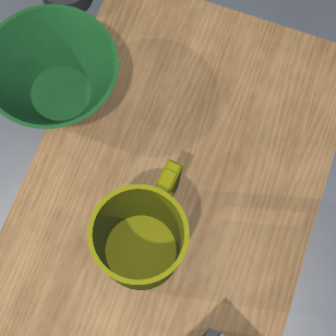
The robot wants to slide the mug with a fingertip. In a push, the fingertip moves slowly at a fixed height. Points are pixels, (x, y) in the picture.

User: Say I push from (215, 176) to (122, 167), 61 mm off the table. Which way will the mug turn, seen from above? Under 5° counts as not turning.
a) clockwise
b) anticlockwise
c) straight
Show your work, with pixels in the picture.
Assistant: In the picture, it goes mostly left.
The center of mass is at (143, 237). Projected to the push's height, it's at (143, 232).
The push's line passes above the center of mass.
Pushing left, above the center of mass, turns it counterclockwise.
Answer: b
